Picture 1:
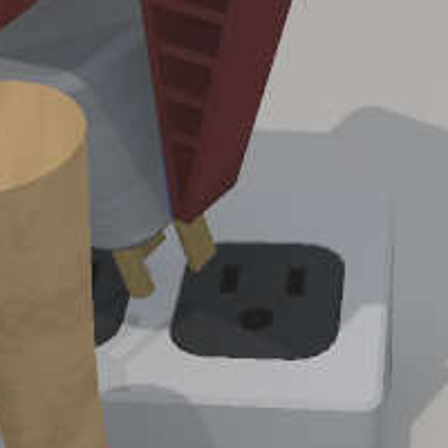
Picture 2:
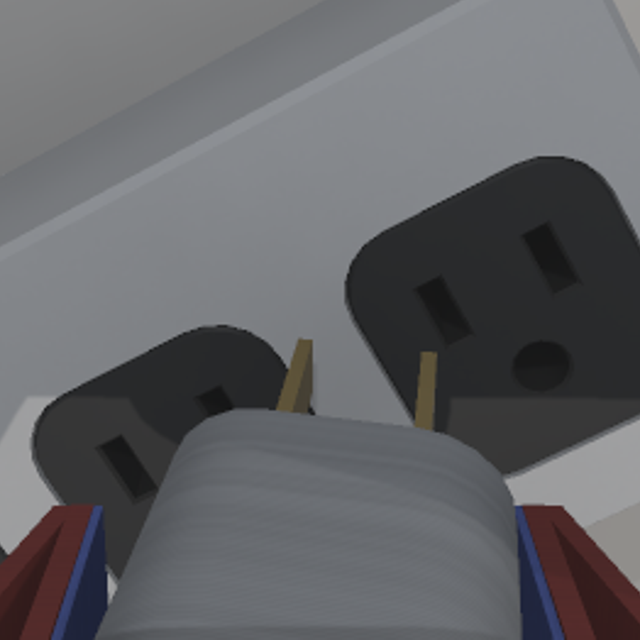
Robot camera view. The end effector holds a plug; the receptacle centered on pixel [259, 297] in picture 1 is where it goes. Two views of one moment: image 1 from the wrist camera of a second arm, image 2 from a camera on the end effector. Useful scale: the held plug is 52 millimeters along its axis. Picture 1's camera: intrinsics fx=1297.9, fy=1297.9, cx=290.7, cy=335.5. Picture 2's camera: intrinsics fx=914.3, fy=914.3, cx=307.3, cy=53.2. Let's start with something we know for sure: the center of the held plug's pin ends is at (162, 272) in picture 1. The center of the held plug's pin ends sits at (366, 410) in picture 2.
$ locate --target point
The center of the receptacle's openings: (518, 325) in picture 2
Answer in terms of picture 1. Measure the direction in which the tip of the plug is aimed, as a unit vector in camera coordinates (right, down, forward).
[0.24, 0.73, 0.64]
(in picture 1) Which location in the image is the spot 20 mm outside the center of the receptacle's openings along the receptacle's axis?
(252, 210)
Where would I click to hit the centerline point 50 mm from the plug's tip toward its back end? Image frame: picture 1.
(68, 37)
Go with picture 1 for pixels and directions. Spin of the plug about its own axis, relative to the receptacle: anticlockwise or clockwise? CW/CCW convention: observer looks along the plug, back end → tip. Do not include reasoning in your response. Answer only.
Clockwise
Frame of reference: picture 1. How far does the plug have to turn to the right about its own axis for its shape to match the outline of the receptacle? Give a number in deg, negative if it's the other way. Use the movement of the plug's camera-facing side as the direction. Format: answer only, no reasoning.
+29
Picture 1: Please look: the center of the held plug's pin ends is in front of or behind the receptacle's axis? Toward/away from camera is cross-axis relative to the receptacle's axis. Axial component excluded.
Behind
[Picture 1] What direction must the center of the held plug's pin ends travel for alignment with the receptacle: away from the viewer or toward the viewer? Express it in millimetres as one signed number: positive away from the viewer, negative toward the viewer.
-5.2
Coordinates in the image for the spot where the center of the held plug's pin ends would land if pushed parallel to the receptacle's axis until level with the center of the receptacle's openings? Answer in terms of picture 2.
(364, 388)
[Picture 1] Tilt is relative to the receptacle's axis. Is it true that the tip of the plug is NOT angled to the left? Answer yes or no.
yes
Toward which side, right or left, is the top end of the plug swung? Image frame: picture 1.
left
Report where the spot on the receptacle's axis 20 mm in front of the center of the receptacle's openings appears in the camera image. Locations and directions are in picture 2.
(570, 444)
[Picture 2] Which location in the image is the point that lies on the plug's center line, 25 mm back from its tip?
(328, 622)
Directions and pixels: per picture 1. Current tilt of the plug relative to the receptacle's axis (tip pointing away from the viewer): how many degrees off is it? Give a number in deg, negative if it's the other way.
-2
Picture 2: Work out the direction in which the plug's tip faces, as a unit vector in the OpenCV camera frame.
[0.18, -0.31, 0.93]
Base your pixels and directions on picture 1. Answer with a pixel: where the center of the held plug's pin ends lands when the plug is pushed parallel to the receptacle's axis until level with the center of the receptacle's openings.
(164, 288)
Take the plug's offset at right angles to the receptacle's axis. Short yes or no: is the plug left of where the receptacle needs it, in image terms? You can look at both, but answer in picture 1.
Yes
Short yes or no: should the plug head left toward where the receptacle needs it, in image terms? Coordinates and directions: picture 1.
No
